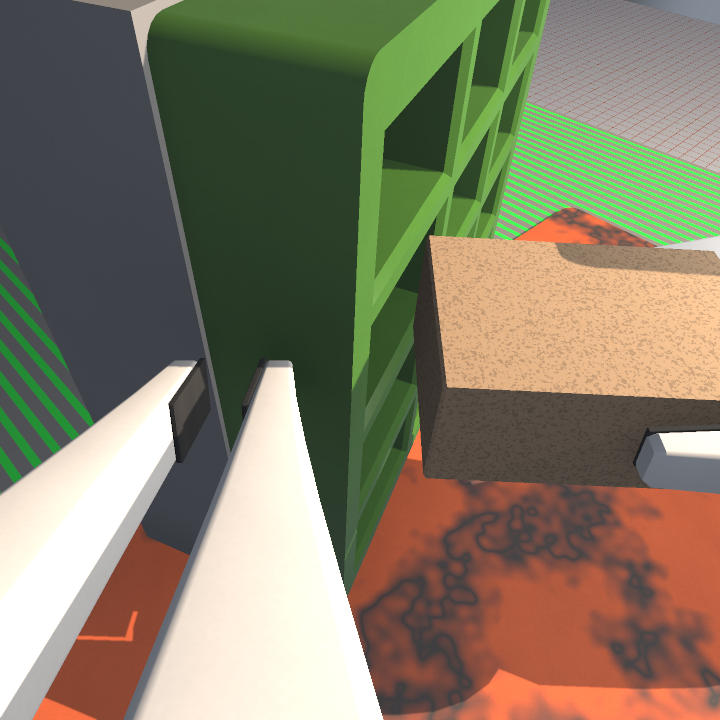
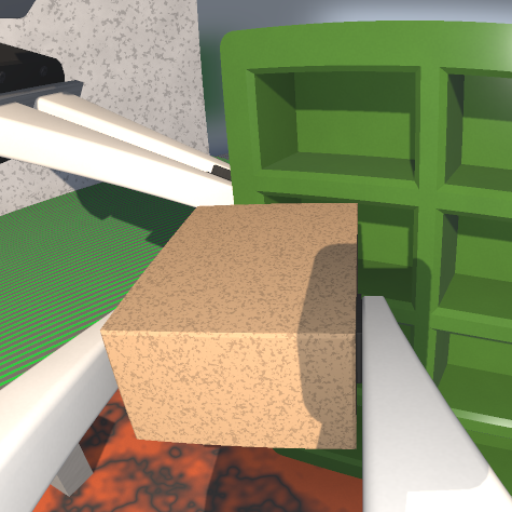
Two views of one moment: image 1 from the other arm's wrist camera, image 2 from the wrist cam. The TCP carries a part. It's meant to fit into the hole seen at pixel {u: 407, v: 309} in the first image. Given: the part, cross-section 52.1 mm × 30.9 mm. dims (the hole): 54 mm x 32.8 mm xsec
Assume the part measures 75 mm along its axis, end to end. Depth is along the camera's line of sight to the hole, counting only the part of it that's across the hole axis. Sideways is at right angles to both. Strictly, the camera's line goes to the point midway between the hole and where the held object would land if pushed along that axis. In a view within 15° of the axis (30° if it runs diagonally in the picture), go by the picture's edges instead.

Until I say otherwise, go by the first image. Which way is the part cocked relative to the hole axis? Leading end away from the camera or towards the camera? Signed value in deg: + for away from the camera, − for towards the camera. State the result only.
-16
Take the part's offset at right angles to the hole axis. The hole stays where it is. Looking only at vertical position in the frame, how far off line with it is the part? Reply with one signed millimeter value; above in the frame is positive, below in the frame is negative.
-8.6 mm
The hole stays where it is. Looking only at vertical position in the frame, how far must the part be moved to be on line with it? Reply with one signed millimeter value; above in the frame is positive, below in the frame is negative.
+8.6 mm
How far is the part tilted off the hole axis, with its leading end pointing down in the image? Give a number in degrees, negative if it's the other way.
14
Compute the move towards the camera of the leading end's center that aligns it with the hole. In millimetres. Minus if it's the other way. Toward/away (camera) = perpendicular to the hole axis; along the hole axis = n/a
-13.1
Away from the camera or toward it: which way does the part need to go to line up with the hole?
away
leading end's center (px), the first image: (424,350)
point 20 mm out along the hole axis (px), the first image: (481,330)
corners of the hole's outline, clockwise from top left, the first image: (445,205), (430,297), (367,421), (374,327)
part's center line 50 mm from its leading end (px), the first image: (629,360)
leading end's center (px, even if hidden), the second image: (279,247)
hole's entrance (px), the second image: (333,249)
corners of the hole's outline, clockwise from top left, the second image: (260,196), (412,211), (409,305), (269,281)
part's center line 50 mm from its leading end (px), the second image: (250,330)
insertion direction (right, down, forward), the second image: [0.36, -0.45, 0.81]
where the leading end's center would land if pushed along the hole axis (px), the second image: (292,236)
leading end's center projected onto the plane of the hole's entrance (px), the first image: (388,338)
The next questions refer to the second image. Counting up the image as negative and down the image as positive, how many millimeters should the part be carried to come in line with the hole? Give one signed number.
+12.3 mm
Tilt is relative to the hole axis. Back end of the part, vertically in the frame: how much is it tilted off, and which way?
15°, down
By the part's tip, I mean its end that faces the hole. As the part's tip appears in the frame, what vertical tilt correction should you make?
Tip tilted down
